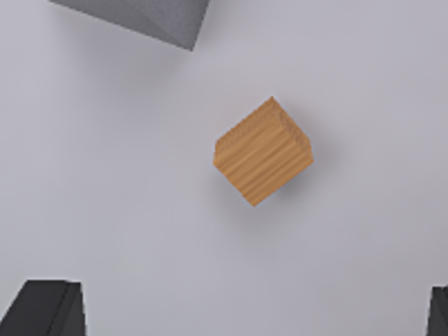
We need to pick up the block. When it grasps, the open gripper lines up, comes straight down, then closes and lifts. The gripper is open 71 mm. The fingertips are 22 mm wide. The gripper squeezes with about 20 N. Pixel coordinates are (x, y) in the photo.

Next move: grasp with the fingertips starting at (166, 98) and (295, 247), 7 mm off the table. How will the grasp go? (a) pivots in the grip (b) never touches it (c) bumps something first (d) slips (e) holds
e
